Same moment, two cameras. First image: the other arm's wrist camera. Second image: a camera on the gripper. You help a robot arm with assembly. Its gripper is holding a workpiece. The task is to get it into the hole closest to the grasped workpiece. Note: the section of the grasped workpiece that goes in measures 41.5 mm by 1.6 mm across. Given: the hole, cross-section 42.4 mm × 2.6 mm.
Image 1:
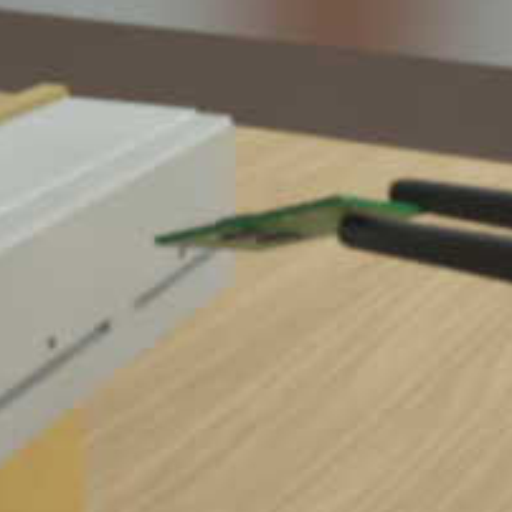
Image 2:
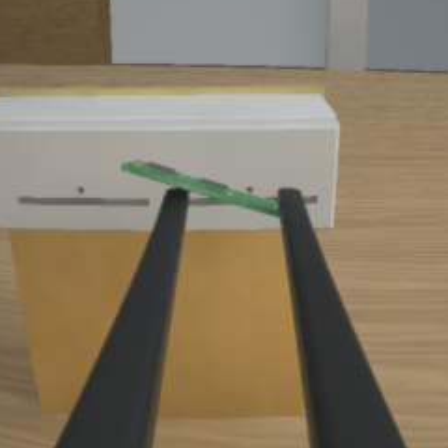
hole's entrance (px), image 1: (181, 273)
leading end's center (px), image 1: (209, 245)
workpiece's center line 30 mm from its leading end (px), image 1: (365, 210)
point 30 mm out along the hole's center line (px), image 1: (331, 293)
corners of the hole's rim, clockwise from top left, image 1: (133, 300), (223, 236), (223, 249), (133, 314)
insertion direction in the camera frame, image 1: [-0.94, -0.15, 0.29]
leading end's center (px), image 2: (206, 183)
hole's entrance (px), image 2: (249, 201)
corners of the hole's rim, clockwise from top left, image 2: (180, 198), (317, 196), (317, 203), (180, 205)
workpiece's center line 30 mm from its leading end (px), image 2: (208, 192)
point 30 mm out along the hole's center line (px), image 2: (257, 247)
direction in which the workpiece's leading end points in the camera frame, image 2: [-0.04, 0.06, 1.00]
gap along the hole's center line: 0.011 m
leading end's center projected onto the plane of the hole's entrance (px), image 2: (206, 169)
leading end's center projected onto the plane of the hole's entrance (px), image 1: (151, 237)

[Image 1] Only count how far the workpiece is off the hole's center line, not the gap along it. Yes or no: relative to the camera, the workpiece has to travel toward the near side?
No

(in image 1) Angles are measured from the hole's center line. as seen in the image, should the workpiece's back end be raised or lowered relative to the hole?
it should be lowered.

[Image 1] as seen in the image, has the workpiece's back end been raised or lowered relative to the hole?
it's been raised.

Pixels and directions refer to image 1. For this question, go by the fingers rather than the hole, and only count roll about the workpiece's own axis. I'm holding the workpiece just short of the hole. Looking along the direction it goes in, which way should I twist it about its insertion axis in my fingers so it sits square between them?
Counterclockwise

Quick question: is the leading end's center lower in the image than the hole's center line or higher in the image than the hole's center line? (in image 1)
higher

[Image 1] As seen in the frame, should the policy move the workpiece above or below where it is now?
Below

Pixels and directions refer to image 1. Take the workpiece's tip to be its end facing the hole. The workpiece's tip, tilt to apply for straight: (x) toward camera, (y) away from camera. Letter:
x

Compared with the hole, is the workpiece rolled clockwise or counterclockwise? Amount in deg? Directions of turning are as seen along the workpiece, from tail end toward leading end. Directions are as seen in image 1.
clockwise, 18°

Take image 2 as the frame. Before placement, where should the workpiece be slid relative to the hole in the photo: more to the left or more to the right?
It should be slid more to the right.
